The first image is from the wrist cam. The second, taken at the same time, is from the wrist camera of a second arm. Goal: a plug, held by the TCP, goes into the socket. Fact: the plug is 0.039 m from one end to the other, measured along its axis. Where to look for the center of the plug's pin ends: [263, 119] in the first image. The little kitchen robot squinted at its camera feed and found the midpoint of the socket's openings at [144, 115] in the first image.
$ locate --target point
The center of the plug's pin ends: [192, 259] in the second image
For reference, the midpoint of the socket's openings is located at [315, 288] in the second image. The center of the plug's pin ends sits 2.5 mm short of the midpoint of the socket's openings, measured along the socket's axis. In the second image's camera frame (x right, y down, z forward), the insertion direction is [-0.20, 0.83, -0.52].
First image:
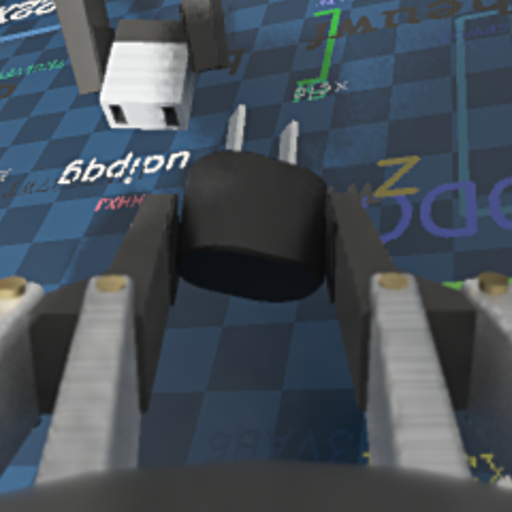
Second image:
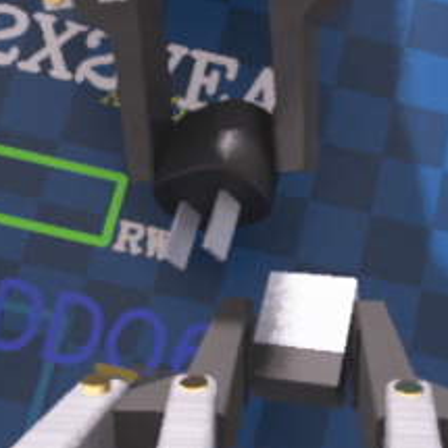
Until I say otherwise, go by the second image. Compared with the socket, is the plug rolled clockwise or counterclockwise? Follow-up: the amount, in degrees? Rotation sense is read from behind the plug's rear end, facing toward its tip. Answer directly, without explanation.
26.3° clockwise

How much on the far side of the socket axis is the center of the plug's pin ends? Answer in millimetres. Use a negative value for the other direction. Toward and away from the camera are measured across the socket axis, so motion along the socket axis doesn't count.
5.5

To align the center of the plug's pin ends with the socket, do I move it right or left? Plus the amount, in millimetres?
28.6 mm right

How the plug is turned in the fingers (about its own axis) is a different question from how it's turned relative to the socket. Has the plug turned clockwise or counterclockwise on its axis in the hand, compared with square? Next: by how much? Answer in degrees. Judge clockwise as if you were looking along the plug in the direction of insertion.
22.0° clockwise
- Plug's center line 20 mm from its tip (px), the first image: [256, 196]
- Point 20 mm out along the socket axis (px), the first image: [129, 189]
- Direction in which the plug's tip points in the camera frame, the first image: [0.09, -0.86, 0.51]
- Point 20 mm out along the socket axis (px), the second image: [330, 217]
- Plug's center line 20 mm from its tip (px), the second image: [214, 191]
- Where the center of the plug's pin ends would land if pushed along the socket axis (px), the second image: [189, 268]
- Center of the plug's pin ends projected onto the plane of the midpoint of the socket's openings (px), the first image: [264, 110]

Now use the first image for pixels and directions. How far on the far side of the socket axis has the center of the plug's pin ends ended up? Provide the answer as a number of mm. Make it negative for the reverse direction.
-10.0
